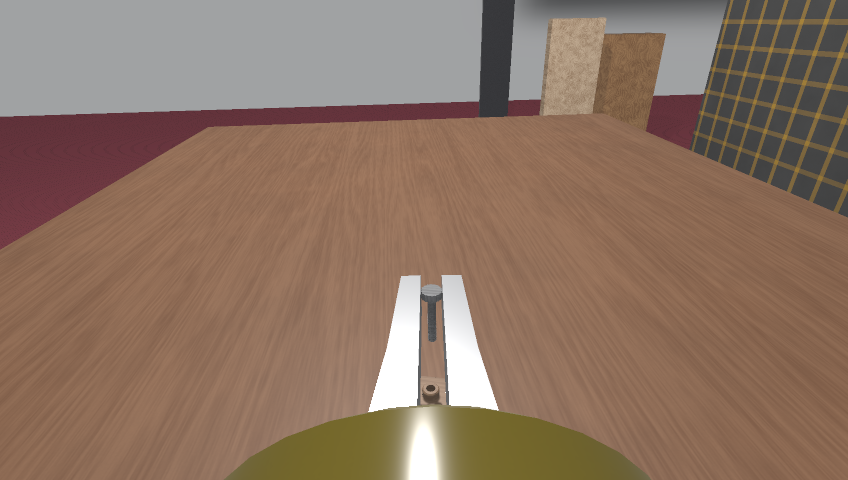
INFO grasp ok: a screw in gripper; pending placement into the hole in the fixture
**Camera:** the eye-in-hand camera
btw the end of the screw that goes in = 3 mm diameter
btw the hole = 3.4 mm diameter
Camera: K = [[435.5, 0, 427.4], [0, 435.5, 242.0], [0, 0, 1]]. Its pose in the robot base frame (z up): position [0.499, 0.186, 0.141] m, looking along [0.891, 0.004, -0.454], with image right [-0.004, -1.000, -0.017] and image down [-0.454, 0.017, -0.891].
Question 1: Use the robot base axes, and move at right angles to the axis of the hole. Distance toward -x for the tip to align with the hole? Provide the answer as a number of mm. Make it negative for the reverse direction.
5.7

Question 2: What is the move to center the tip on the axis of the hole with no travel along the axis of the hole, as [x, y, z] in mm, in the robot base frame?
[-5.7, 0.8, 0.0]

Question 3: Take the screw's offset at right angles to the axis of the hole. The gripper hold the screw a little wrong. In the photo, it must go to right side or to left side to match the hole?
Left side

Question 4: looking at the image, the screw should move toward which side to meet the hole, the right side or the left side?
the left side

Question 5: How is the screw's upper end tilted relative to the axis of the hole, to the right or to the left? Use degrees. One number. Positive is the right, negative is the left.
0

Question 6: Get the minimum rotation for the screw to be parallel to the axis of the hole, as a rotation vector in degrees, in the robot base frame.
[0, 0, 0]

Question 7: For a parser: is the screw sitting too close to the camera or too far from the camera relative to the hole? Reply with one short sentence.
It is too far from the camera.

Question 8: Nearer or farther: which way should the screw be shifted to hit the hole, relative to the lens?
Nearer

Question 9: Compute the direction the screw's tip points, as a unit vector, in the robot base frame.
[0.01, 0.00, -1.00]

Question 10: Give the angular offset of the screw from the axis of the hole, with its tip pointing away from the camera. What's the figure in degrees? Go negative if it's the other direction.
0

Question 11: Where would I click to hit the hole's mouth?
(430, 388)

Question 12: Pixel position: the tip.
(432, 339)

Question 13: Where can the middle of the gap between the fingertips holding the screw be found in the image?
(431, 292)

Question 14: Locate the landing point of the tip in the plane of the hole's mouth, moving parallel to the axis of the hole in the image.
(432, 376)
